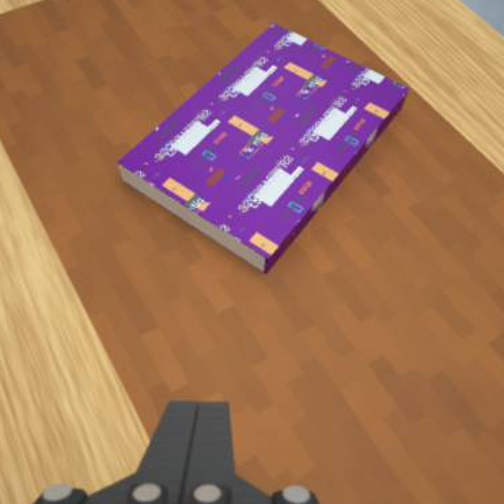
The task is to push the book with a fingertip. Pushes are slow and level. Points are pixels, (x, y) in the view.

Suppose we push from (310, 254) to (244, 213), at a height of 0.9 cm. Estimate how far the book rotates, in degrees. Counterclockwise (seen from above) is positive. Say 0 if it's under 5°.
-18

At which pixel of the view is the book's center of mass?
(270, 133)

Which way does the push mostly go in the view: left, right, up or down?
left
